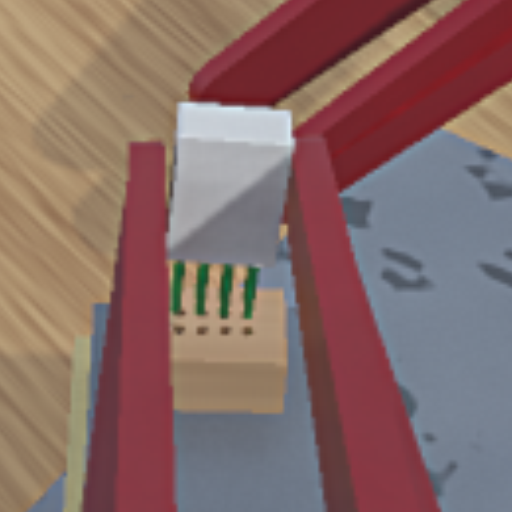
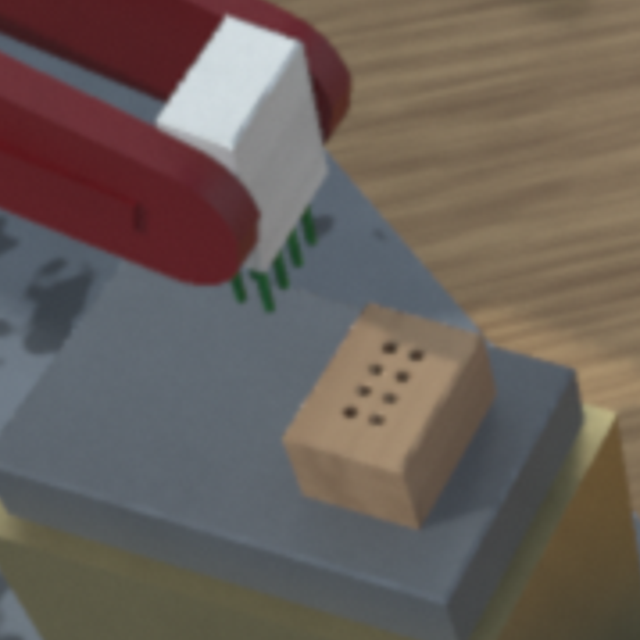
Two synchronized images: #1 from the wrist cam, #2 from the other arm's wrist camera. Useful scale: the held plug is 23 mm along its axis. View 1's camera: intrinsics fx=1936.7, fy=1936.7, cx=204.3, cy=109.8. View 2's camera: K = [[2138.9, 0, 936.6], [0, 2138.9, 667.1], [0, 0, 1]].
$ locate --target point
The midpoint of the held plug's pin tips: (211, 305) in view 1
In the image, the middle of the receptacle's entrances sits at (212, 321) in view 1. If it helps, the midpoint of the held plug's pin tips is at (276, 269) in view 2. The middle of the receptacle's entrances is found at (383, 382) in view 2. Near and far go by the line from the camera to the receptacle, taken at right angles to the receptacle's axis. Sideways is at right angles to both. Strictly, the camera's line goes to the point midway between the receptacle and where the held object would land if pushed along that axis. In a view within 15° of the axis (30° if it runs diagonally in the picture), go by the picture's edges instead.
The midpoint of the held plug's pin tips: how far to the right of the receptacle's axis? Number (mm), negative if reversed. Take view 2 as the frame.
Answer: -6
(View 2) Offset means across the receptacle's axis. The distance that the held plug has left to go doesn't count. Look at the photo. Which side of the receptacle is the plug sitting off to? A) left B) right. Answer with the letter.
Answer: A
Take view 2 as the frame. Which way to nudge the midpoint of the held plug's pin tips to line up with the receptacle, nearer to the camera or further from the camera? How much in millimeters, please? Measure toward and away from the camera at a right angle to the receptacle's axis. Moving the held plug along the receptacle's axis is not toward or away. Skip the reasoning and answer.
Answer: 6 mm nearer
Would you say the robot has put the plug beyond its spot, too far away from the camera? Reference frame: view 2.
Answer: Yes
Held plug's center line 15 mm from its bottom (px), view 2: (247, 152)
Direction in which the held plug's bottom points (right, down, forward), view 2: [-0.12, 0.44, 0.89]
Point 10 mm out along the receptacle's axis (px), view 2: (360, 306)
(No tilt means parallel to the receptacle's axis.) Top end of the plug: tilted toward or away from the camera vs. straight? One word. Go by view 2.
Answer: toward
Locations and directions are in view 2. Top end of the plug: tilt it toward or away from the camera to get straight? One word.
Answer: away
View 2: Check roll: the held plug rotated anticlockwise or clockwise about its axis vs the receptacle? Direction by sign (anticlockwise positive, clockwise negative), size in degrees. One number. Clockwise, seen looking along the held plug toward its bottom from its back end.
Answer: -0.1
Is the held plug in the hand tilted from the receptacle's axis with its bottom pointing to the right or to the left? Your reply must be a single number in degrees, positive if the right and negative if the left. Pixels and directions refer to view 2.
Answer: -3.2
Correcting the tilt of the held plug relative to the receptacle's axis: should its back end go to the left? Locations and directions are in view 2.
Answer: Yes
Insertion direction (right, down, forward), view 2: [-0.03, 0.53, 0.85]
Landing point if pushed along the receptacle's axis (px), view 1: (206, 374)
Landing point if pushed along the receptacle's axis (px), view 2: (305, 352)
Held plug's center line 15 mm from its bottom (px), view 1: (226, 190)
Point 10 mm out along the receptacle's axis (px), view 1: (217, 257)
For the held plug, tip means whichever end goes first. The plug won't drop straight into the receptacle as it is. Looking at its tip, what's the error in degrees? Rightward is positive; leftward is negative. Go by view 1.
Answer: -2.8°
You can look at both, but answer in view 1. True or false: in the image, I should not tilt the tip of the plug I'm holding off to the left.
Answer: True
